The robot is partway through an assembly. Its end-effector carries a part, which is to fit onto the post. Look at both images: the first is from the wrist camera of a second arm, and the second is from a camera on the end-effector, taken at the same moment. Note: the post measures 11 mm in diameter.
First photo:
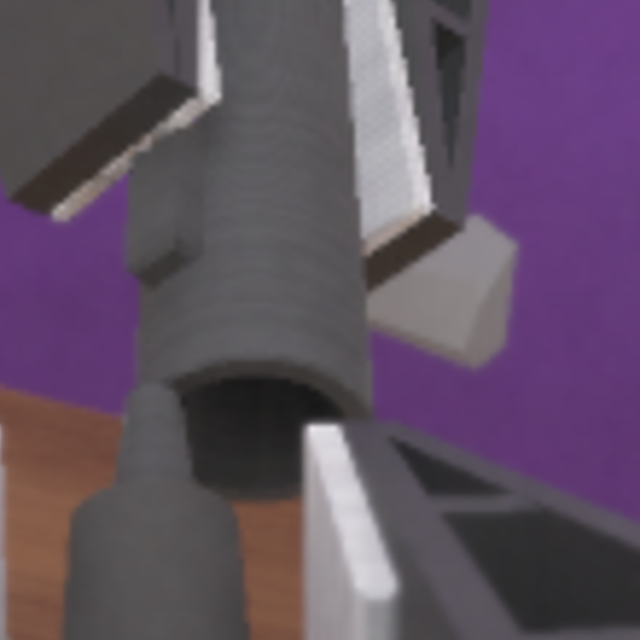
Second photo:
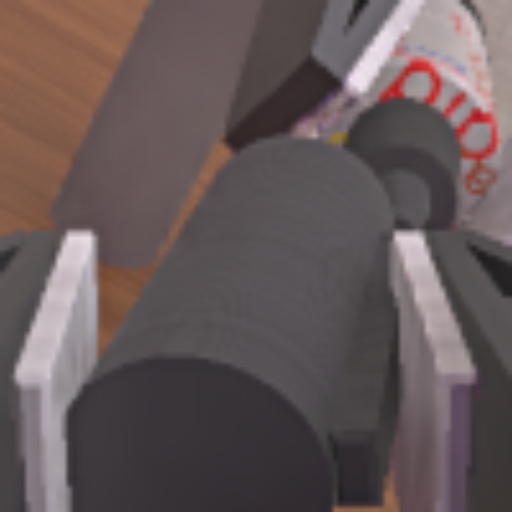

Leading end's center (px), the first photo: (254,435)
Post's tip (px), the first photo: (153,400)
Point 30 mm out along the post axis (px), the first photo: (150,72)
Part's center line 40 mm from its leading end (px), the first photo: (250,36)
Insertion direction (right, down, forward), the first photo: [0.03, 0.65, -0.76]
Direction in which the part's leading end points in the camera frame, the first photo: [-0.01, 0.63, -0.78]
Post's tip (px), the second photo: (395,237)
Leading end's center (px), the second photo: (297,228)
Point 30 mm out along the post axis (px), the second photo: (383,399)
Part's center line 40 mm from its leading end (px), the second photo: (201,459)
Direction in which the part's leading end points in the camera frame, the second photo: [0.10, -0.11, 0.99]
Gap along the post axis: 0.1 cm
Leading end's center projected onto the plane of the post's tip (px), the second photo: (297,226)
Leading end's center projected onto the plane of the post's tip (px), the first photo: (254,441)
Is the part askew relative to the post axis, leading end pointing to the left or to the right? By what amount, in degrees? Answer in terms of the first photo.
Left, 2°
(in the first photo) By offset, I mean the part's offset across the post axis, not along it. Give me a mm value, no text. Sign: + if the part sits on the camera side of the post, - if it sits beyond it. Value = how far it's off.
-5
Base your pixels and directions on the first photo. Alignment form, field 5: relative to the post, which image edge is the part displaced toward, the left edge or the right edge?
Right edge
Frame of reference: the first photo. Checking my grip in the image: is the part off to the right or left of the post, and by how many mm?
Right, 6 mm
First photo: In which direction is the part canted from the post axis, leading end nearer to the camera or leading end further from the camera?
Nearer
